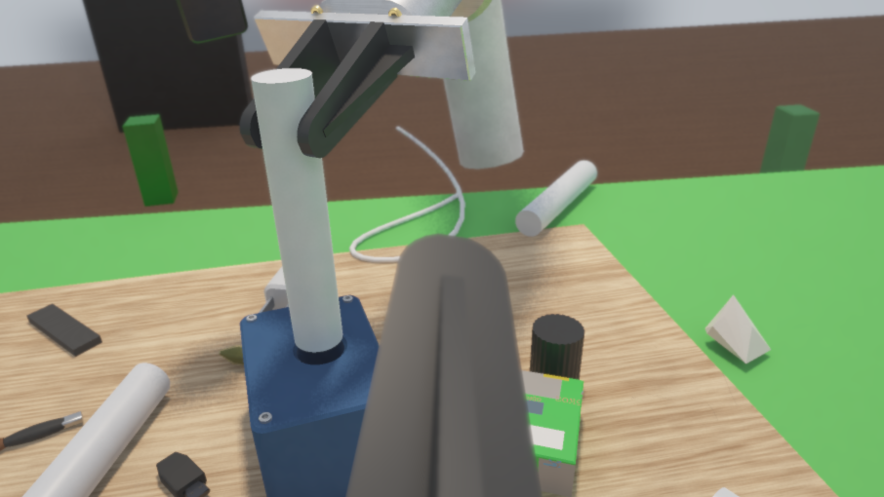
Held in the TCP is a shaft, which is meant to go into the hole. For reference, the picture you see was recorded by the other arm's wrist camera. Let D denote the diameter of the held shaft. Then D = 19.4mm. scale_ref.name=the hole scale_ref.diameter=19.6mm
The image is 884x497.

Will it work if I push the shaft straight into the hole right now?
Yes. It's lined up and straight, so push it straight in.
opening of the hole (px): (320, 347)
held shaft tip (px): (318, 336)
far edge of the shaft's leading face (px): (316, 323)
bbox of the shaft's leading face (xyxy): [294, 322, 342, 352]
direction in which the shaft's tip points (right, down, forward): [0.05, 0.88, 0.48]
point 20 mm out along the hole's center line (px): (314, 306)
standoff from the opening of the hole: 5.2 mm
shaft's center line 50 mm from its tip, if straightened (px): (303, 226)
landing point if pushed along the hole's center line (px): (320, 347)
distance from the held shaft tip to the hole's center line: 0.0 mm
